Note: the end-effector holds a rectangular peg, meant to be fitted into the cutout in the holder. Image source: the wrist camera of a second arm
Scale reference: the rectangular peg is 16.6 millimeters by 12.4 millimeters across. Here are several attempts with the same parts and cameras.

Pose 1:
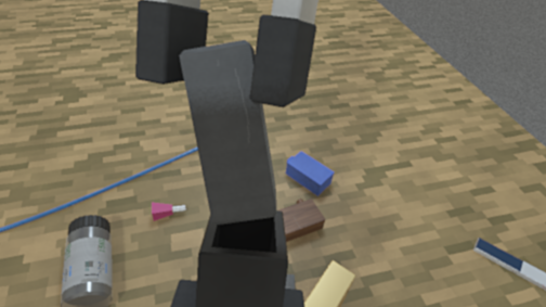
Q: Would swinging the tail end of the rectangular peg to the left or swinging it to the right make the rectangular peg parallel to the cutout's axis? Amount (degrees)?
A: Right, 14°

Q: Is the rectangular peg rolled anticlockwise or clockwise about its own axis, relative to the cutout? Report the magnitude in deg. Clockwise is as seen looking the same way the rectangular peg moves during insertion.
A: Clockwise, 1°

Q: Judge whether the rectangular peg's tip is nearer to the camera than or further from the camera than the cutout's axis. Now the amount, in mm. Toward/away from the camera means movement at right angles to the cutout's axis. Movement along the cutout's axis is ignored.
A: 0.0 mm

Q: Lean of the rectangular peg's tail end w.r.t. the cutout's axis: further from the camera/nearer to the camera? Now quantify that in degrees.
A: Further, 5°
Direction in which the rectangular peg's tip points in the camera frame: [0.16, 0.97, 0.18]

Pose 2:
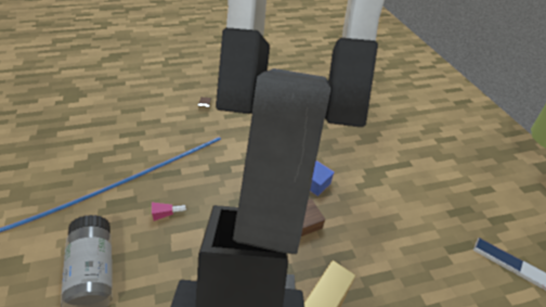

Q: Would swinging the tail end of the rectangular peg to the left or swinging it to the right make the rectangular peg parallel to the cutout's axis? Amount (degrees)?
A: Left, 3°

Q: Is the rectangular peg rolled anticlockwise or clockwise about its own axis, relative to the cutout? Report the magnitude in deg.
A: Clockwise, 8°

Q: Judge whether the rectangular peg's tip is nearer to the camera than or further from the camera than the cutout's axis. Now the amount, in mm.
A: Nearer, 0.6 mm

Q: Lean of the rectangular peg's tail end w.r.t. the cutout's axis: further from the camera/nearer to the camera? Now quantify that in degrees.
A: 0°
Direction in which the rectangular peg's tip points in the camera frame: [-0.15, 0.95, 0.27]
